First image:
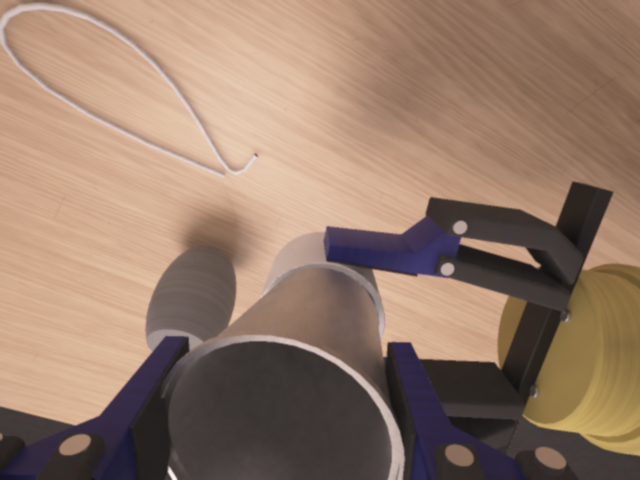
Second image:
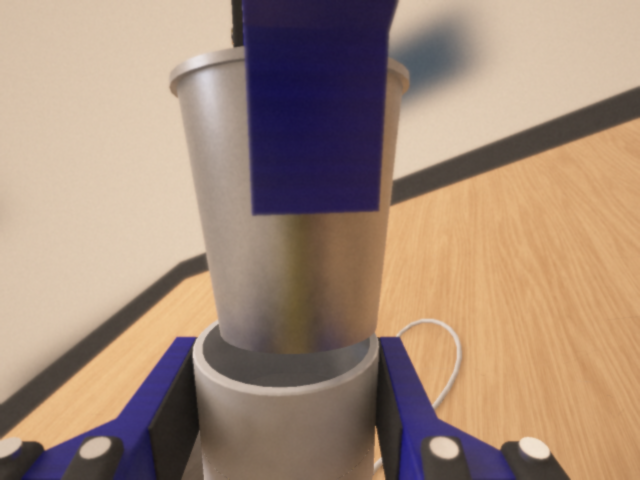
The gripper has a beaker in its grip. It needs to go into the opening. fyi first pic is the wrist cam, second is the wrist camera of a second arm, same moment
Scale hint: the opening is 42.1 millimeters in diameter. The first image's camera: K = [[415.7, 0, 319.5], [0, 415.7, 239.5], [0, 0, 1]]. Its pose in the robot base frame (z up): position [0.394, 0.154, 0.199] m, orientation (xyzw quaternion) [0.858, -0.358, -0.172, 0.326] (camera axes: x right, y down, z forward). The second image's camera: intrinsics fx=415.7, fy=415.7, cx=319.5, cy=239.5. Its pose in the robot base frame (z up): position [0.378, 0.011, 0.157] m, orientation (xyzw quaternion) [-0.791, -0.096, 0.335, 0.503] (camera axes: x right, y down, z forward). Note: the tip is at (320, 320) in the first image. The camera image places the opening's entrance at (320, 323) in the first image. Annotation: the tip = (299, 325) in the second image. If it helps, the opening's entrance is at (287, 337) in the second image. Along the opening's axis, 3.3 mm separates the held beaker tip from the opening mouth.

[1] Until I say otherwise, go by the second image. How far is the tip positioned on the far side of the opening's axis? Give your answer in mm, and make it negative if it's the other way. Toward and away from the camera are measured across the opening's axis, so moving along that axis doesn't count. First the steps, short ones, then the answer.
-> The second image: tip at (299, 325), opening at (287, 337)
The first image: tip at (320, 320), opening at (320, 323)
Let g be the gap along the axis, d the offset away from the second image's camera, and s the offset to the right in the second image
s ≈ 3.1 mm
In the second image it looks 3.0 mm out along the axis: 0.88 g + 0.48 d - 0.01 s = 3.0
In the first image it looks 0.0 mm across the axis (right is positive): -1.0 d + 0.1 s = 0.0
Solving: g = 3.3 mm, d = 0.3 mm
=> 0.3
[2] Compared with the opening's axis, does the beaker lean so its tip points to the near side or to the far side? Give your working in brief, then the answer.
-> Tip at (299, 325)
20 mm back along its center line: (296, 247)
If it were straight, that would be at (298, 249)
The difference has a component of 3.7 px to the far side
At about 1.15 px/mm, that's 3.7 / 1.15 = 3.2 mm
Its rear end leans asin(3.2 / 20) = 9° that way, so its tip points to the near side
=> near side
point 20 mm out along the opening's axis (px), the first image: (319, 354)
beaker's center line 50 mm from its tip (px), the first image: (283, 420)
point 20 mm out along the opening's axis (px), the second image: (285, 263)
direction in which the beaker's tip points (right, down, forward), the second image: [0.03, 0.99, 0.10]
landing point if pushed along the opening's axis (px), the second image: (299, 336)
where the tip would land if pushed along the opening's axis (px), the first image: (320, 315)
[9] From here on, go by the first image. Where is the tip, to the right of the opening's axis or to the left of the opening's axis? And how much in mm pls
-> 0.0 mm
